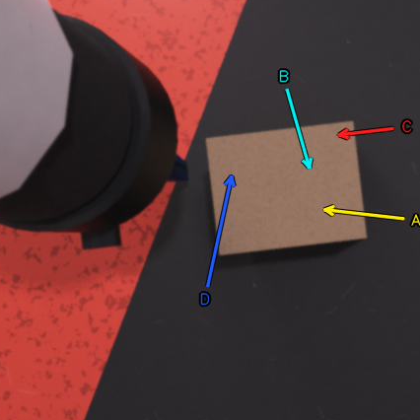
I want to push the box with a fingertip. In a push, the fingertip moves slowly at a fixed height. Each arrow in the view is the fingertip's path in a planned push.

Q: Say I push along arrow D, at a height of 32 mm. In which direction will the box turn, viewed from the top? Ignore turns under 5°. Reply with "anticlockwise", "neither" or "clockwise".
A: clockwise
